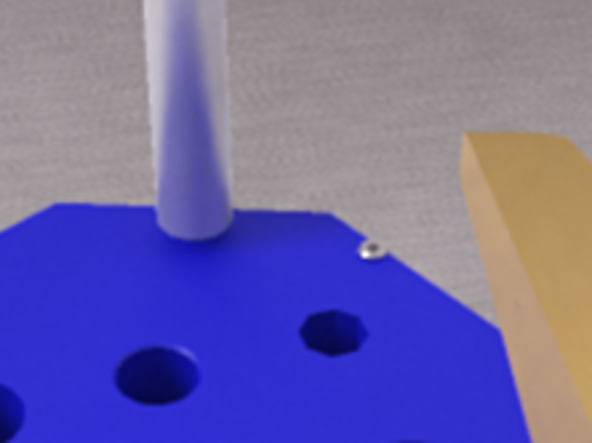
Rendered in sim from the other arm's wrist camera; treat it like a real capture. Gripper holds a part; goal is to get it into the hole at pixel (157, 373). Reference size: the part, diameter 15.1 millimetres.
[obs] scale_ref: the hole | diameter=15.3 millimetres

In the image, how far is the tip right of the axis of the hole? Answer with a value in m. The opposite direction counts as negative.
0.0086
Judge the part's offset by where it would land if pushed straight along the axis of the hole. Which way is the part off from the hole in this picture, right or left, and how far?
Right, 8.6 mm
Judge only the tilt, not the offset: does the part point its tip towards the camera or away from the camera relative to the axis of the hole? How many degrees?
4° towards
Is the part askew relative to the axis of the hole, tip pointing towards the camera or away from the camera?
towards
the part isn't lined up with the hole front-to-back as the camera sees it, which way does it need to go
forward, toward the camera
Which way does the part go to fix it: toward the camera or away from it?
Toward the camera, 40.6 mm.
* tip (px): (195, 223)
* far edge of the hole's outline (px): (156, 345)
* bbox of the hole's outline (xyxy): [115, 345, 198, 403]
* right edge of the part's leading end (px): (224, 221)
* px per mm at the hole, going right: 5.5
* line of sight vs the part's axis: 54°
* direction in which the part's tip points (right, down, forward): [0.07, 0.83, 0.55]
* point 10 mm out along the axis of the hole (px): (154, 333)
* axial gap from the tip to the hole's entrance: 0.0014 m
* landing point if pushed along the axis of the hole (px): (195, 228)
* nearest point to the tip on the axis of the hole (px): (156, 368)
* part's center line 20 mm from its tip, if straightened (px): (192, 143)
